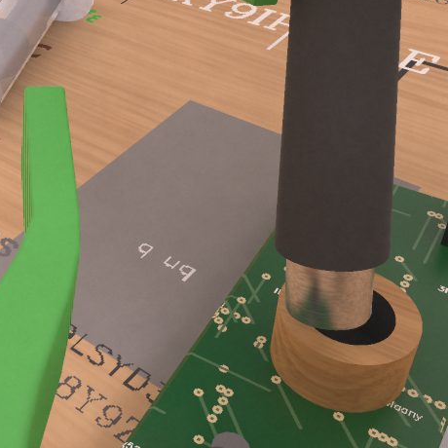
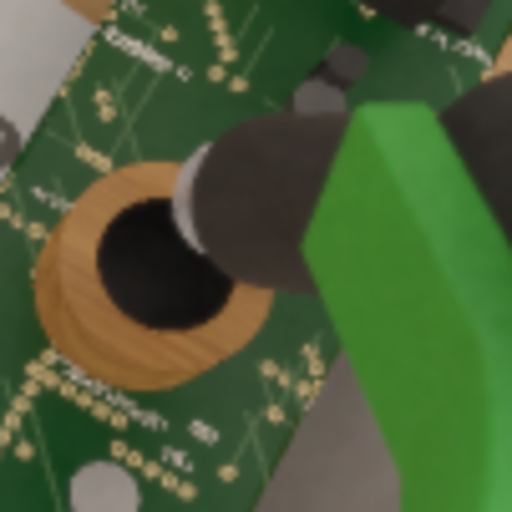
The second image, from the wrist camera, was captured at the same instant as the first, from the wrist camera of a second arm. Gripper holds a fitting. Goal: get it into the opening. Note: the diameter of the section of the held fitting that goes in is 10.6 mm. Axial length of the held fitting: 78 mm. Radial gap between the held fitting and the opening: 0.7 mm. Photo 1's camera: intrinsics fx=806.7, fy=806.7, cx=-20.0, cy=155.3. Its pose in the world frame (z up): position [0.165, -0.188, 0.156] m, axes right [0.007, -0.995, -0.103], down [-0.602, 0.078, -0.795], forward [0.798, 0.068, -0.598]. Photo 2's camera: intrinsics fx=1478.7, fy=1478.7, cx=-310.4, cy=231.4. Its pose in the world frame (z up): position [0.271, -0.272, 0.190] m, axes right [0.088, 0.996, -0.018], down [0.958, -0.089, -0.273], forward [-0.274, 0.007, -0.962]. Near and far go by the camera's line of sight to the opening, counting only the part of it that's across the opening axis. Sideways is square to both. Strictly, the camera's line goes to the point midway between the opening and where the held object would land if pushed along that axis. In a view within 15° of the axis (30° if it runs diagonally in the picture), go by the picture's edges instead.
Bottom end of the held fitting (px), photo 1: [327, 310]
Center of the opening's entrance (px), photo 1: [348, 311]
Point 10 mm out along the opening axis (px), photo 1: [361, 260]
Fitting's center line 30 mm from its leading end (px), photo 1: [339, 92]
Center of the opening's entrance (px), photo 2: [166, 263]
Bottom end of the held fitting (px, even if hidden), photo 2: [234, 199]
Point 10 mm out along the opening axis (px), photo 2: [203, 232]
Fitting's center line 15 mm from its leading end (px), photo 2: [308, 203]
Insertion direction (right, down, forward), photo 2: [0.02, 0.27, 0.96]
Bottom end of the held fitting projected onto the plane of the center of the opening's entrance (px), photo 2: [215, 216]
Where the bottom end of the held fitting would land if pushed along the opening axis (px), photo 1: [321, 335]

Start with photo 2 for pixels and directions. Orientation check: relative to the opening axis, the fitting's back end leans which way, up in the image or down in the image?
Down

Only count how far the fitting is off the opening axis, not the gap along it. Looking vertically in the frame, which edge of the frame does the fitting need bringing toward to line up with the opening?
The bottom edge

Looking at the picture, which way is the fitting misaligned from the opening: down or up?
Up

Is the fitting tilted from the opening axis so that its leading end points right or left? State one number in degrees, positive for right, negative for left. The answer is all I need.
-1

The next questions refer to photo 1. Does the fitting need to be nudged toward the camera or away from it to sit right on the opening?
Away from it

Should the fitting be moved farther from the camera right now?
Yes
